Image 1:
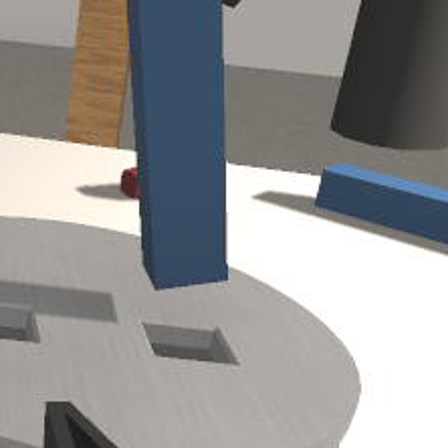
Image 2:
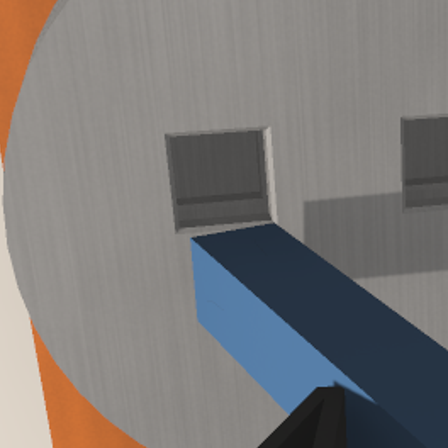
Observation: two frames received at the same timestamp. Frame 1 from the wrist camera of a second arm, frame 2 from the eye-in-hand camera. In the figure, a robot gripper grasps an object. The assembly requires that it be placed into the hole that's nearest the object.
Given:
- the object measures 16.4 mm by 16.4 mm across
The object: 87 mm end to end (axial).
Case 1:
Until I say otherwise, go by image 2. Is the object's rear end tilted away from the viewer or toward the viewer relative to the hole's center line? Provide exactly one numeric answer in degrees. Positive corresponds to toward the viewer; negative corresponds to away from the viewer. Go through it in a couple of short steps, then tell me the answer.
Tip at [236, 271]
50 mm back along its center line: [360, 380]
If it were straight, that would be at [271, 387]
The difference has a component of 26.8 px away from the viewer
At about 5.93 px/mm, that's 26.8 / 5.93 = 4.5 mm
Its rear end leans asin(4.5 / 50) = 5° that way, so its tip points toward the viewer
So: -5

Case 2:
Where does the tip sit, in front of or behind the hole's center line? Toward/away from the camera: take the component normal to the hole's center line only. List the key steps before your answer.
Image 2: tip at [236, 271], hole at [222, 180]
Image 1: tip at [183, 272], hole at [187, 340]
Let g be the gap along the axis, d the offset away from image 2's camera, and s the offset to the right in image 2
s ≈ -2.8 mm
In image 2 it looks 16.5 mm out along the axis: 0.28 g + 0.96 d + 0.02 s = 16.5
In image 1 it looks 15.2 mm out along the axis: 0.91 g + 0.35 d - 0.21 s = 15.2
Solving: g = 10.6 mm, d = 14.1 mm
So: behind
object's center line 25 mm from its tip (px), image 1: [179, 168]
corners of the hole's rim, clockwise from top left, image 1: [141, 319], [215, 327], [235, 363], [156, 354]
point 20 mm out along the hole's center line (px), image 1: [209, 259]
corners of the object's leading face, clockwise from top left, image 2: [190, 237], [274, 222], [278, 303], [197, 320]
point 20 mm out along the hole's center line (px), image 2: [233, 212]
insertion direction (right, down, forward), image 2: [-0.26, -0.41, 0.87]
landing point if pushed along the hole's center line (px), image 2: [230, 252]
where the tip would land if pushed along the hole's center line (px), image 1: [172, 313]
